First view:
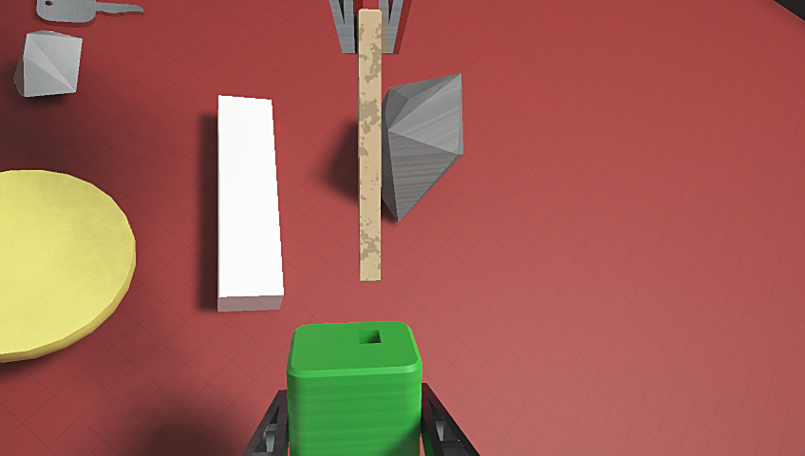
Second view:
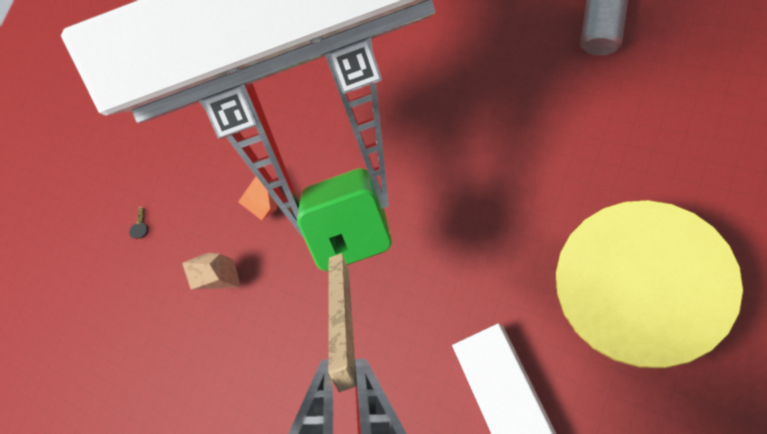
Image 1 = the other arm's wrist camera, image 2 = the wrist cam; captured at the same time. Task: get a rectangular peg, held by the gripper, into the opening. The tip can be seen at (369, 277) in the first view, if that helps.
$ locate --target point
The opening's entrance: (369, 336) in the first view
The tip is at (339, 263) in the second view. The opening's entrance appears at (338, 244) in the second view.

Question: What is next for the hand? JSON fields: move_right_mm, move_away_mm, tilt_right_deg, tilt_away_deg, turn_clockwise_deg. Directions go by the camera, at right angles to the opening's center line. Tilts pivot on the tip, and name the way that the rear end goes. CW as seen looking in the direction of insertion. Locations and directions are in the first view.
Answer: {"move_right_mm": 0.0, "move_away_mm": 0.0, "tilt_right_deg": 0, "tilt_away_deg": 0, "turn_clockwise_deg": 0}

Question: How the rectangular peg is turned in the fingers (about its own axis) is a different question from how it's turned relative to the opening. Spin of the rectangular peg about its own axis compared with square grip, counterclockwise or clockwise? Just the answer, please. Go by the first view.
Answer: counterclockwise
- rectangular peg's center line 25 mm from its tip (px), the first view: (369, 187)
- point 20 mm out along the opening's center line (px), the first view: (369, 269)
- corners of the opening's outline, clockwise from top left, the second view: (328, 238), (341, 233), (348, 250), (335, 254)
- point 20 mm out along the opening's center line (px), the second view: (339, 266)
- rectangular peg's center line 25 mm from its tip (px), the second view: (340, 296)
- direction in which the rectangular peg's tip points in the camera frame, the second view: [-0.09, -0.40, 0.91]
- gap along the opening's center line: 1.7 cm
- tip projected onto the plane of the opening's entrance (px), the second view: (338, 244)
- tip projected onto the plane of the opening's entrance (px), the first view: (369, 336)
